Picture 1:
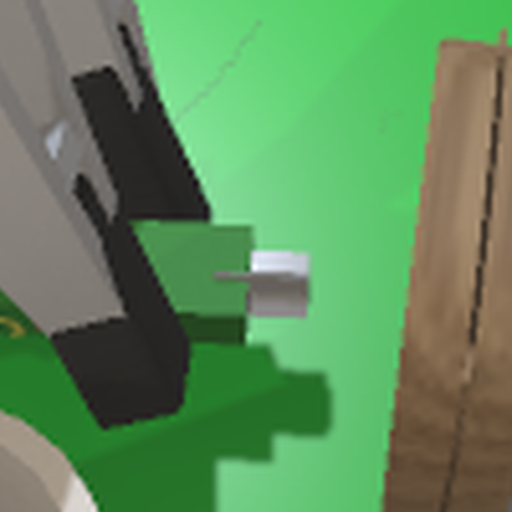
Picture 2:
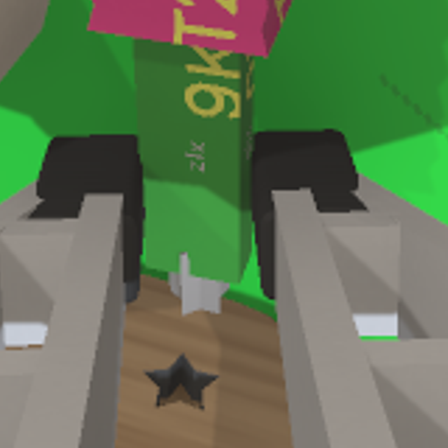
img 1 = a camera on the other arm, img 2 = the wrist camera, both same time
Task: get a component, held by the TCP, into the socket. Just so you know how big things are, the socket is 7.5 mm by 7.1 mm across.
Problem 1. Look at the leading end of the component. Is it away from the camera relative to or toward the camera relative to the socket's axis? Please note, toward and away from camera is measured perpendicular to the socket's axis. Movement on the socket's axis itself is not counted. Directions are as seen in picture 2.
Away
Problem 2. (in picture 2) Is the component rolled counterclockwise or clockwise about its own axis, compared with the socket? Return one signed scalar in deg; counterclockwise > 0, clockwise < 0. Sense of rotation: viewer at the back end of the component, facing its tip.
3.7
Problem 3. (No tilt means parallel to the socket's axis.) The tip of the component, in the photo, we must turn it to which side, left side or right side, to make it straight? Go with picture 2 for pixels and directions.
left
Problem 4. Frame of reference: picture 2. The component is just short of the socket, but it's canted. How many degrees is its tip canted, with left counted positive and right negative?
-3.9°
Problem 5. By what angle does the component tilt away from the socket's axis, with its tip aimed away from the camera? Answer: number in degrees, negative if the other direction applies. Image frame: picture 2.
-1.4
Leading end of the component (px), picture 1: (308, 288)
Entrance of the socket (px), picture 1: (410, 278)
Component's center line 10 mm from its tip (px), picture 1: (195, 282)
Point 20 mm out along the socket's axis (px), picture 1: (178, 250)
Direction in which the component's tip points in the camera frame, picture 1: [1.00, 0.06, -0.01]
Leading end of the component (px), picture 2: (200, 297)
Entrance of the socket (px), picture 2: (181, 383)
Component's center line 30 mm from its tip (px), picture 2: (194, 50)
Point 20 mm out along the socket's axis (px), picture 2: (189, 243)
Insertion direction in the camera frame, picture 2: [-0.05, 0.74, 0.67]
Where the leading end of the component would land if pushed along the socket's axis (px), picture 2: (196, 354)
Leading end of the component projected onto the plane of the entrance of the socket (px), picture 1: (407, 301)
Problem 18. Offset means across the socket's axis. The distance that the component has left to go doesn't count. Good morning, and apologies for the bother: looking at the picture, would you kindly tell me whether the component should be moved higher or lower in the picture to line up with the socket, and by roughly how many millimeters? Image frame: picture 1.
Higher, by 2.0 mm
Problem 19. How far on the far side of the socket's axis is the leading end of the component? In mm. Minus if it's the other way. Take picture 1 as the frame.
3.8
